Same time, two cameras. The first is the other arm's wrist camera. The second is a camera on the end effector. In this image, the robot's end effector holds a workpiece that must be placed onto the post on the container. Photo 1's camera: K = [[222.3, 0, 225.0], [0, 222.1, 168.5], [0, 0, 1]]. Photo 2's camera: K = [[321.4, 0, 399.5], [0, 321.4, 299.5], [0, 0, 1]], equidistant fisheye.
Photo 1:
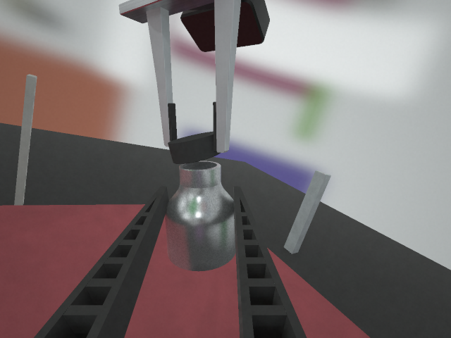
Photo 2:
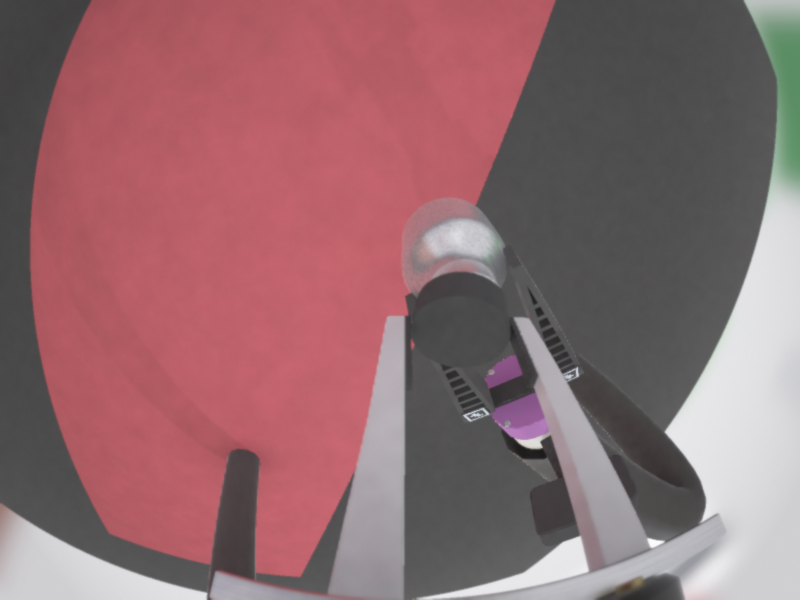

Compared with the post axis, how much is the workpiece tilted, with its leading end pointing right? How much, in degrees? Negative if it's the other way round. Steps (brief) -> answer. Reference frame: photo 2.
Leading end at (461, 309)
10 mm back along its center line: (460, 329)
If it were straight, that would be at (466, 326)
The difference has a component of 6.0 px left
At about 3.06 px/mm, that's 6.0 / 3.06 = 2.0 mm
Its tail end leans asin(2.0 / 10) = 12° that way, so its leading end points right
Answer: 12
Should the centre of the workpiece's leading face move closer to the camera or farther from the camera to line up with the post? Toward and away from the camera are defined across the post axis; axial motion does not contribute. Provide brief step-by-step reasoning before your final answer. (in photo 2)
Photo 2: leading end at (461, 309), post at (467, 305)
Photo 1: leading end at (197, 156), post at (200, 165)
Let g be the gap along the axis, d the offset away from photo 2's camera, and s the offset to the right in photo 2
s ≈ -2.3 mm
In photo 2 it looks 0.8 mm out along the axis: 0.58 g + 0.82 d + 0.01 s = 0.8
In photo 1 it looks 5.7 mm out along the axis: 0.97 g - 0.22 d - 0.07 s = 5.7
Solving: g = 5.1 mm, d = -2.6 mm
Answer: Farther
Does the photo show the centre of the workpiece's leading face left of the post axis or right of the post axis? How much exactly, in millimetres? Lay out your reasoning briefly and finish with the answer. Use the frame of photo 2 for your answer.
Leading end at (461, 309), post at (467, 305)
Gap along the axis ≈ 5.1 mm
Pushed straight on, it lands at (459, 301)
Its miss has a component of 6.4 px left
Scale that way ≈ 2.73 px/mm
Offset = 6.4 / 2.73 = 2.3 mm
Answer: 2.3 mm left
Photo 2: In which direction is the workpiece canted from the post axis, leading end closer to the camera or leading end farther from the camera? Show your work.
Leading end at (461, 309)
10 mm back along its center line: (460, 329)
If it were straight, that would be at (466, 326)
The difference has a component of 1.5 px farther from the camera
At about 2.38 px/mm, that's 1.5 / 2.38 = 0.6 mm
Its tail end leans asin(0.6 / 10) = 3° that way, so its leading end points closer to the camera
Answer: Closer
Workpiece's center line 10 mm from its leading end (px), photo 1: (194, 141)
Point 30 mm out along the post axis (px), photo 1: (198, 117)
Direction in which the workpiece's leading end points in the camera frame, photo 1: [0.20, 0.94, 0.26]
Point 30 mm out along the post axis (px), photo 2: (482, 362)
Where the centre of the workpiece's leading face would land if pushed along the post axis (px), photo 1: (197, 164)
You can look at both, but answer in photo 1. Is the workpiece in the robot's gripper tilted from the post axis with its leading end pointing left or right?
Right
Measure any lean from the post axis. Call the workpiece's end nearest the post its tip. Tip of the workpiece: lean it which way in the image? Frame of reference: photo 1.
Left
